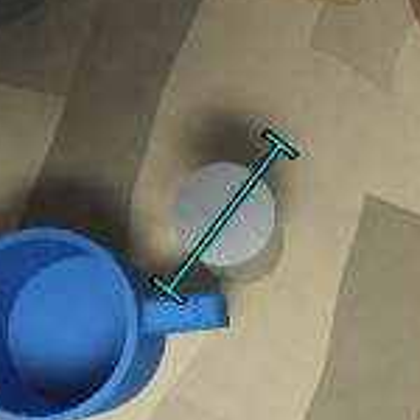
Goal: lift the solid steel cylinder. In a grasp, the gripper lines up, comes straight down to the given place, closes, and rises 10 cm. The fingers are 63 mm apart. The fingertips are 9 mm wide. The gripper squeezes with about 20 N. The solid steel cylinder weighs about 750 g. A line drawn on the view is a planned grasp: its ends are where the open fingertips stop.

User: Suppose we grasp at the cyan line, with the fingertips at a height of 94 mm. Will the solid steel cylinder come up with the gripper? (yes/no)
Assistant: yes
